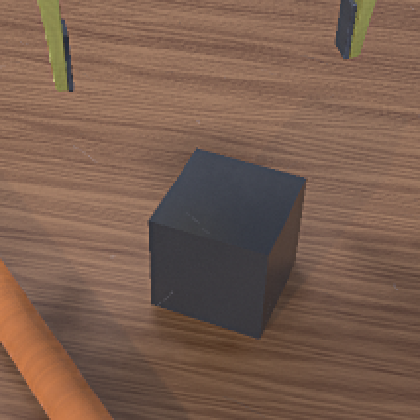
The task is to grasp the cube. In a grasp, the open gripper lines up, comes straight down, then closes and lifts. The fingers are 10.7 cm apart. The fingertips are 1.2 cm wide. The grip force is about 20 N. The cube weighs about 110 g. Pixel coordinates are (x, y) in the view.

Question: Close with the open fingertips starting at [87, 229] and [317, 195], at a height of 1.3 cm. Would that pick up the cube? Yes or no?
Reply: No
